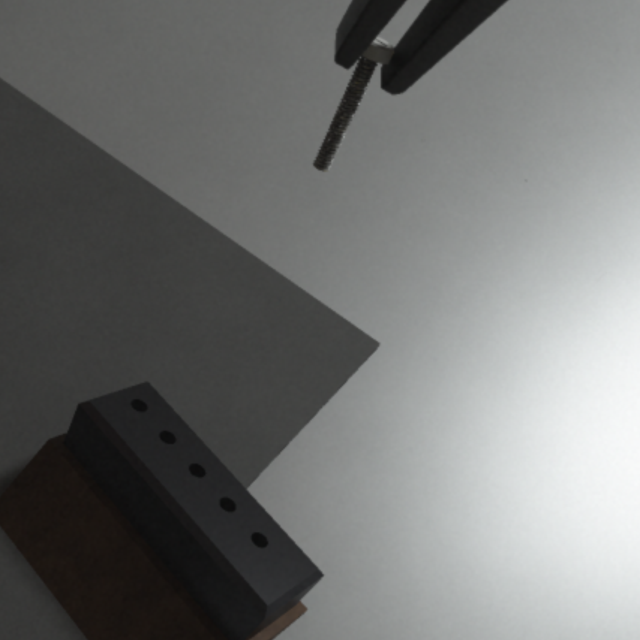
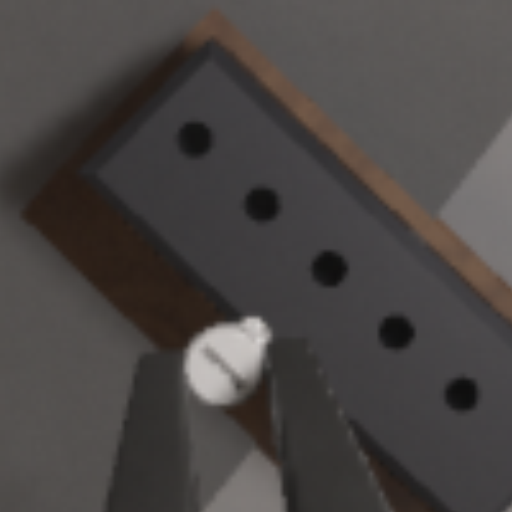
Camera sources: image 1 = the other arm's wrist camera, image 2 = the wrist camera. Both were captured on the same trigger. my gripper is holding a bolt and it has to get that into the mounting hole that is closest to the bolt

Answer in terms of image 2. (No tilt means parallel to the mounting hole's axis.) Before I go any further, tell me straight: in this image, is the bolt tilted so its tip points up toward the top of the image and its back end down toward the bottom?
No
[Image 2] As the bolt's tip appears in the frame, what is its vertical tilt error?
Tip tilted down
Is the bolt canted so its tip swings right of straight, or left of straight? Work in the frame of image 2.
Right
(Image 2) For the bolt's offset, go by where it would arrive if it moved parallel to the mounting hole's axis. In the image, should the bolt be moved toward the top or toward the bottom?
Top
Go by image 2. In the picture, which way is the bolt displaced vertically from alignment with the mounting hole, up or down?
Down
